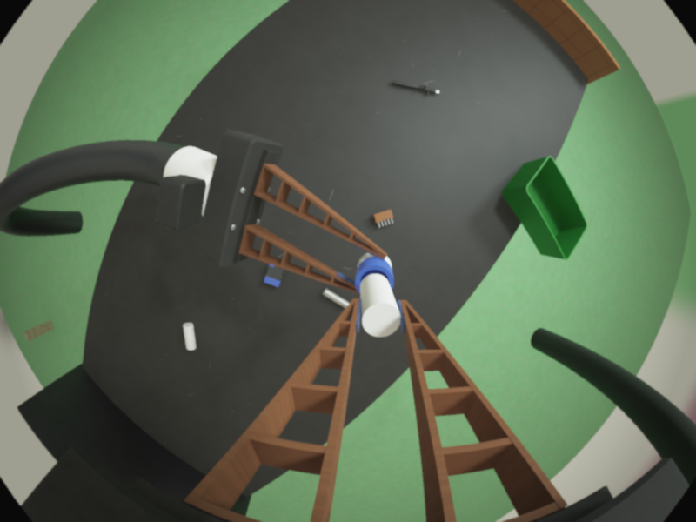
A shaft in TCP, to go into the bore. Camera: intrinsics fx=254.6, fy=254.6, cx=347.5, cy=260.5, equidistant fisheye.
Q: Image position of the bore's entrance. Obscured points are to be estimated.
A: [374, 283]
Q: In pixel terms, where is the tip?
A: [374, 287]
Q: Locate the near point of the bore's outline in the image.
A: [374, 269]
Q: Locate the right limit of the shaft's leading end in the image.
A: [389, 287]
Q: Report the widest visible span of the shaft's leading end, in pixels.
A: 29
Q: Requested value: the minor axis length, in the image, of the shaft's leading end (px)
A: 27
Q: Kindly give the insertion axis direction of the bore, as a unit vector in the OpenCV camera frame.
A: [0.09, -0.37, 0.92]
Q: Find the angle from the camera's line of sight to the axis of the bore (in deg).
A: 27
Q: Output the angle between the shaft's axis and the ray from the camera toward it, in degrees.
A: 21
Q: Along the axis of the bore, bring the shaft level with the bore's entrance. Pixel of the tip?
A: [374, 280]
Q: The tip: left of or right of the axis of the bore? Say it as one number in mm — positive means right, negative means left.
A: 0.1
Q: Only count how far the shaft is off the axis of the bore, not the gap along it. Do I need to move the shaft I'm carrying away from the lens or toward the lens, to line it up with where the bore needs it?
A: I need to move it away from the lens.
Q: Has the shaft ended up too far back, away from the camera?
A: No
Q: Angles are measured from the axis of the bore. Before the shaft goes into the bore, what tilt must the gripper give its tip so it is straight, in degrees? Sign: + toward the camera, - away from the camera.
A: +7°
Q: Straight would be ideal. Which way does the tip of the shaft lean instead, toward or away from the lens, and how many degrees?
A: Away from the lens, 7°
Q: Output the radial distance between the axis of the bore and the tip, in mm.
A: 2.0
